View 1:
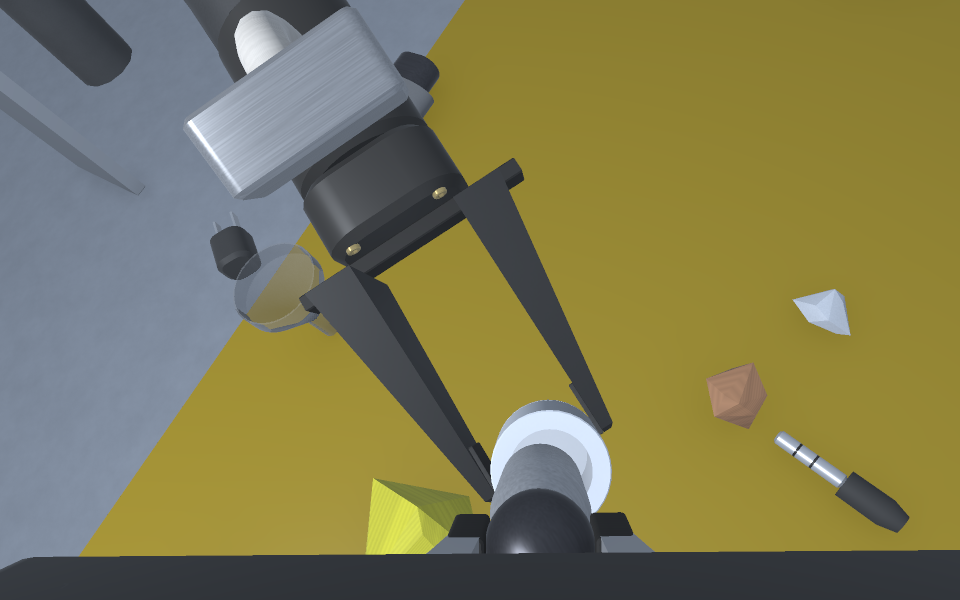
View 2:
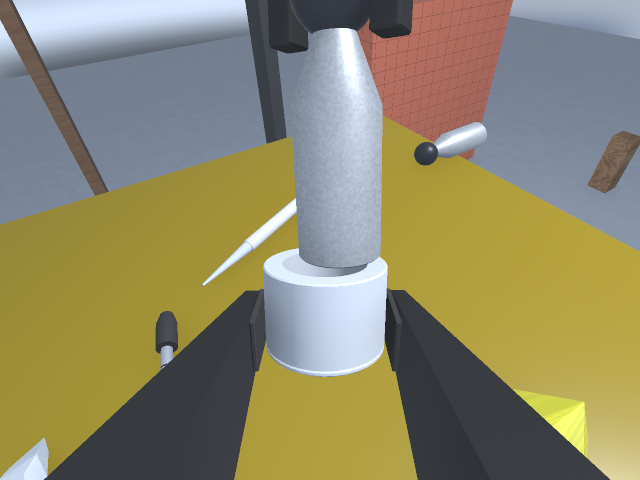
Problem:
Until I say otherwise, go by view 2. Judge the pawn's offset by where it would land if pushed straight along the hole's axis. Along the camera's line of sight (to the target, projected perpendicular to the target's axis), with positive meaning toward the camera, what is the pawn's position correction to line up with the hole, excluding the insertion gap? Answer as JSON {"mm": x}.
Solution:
{"mm": 1.6}
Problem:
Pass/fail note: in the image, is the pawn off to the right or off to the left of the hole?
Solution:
Off to the right
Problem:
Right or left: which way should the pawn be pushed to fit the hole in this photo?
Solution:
It should be pushed to the left.
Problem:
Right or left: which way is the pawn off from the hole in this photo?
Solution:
It's off to the right.
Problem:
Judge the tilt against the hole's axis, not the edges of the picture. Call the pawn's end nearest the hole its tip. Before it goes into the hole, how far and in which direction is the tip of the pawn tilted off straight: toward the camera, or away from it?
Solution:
4° away from the camera
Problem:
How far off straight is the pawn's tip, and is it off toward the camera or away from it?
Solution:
4°, away from the camera
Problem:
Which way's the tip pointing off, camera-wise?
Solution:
Away from the camera.
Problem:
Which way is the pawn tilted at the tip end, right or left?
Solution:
Right
